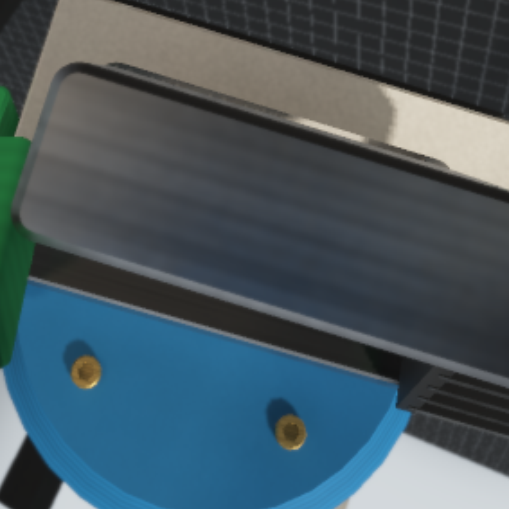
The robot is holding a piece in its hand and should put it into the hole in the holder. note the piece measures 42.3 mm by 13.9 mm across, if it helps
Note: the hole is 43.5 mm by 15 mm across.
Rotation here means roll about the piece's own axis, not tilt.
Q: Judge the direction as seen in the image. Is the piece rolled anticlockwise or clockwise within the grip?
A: clockwise
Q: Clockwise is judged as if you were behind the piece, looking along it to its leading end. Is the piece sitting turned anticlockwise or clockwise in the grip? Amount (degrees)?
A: clockwise, 17°
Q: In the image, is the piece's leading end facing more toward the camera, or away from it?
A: away
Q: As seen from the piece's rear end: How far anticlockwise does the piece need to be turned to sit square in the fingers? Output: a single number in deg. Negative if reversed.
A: 17
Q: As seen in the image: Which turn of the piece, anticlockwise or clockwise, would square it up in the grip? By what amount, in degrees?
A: anticlockwise, 17°
